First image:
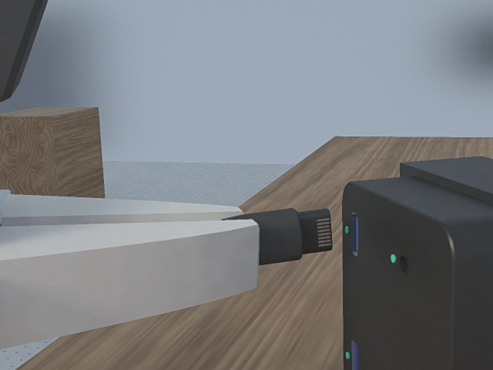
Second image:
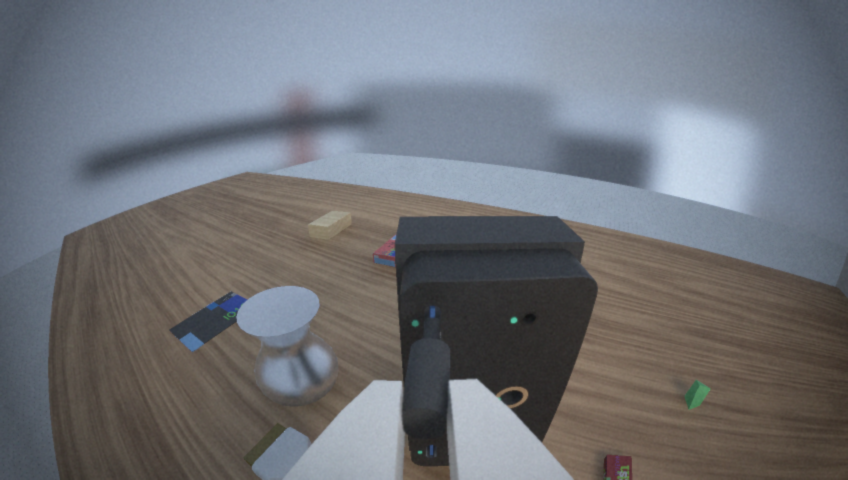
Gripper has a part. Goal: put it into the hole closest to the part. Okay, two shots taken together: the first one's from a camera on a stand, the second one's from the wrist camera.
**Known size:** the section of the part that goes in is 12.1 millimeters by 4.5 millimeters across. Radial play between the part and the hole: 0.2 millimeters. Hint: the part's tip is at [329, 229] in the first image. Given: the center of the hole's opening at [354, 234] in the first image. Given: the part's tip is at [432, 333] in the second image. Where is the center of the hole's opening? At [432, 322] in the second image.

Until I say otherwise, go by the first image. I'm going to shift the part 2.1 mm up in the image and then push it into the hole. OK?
No. That move goes the wrong way. Tilt the part's rear end 6° closer to the camera, pivoting on its tip. Move the part 2.1 mm down in the image. Then push it straight in.

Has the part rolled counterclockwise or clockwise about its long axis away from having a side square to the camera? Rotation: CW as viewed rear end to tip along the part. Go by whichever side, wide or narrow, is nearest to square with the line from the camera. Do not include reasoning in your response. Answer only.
clockwise
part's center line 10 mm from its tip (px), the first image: [295, 233]
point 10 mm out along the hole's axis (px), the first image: [321, 237]
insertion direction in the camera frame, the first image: [0.97, -0.08, 0.24]
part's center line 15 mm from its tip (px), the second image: [428, 373]
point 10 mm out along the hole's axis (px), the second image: [433, 344]
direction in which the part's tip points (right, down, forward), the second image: [0.09, -0.45, 0.89]
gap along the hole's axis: 7.5 mm
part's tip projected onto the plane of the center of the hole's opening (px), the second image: [432, 317]
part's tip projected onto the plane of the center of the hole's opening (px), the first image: [354, 226]
